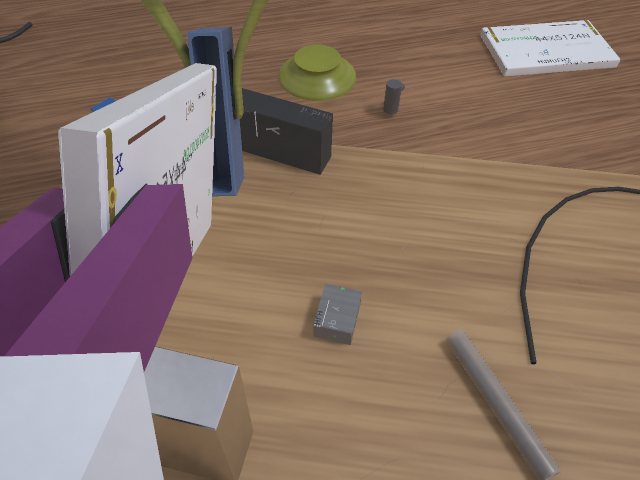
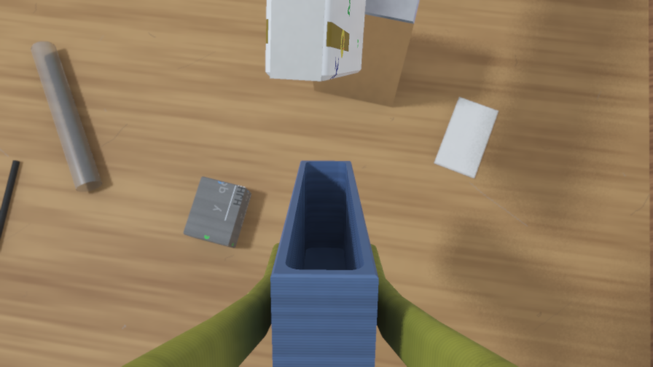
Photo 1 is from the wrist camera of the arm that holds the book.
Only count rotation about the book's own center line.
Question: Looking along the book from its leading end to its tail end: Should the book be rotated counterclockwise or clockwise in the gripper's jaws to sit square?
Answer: clockwise
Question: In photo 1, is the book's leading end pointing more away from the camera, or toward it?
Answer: away
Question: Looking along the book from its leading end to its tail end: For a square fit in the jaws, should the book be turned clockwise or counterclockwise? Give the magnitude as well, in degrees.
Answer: 8° clockwise
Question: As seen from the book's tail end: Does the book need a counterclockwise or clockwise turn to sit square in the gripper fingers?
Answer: counterclockwise
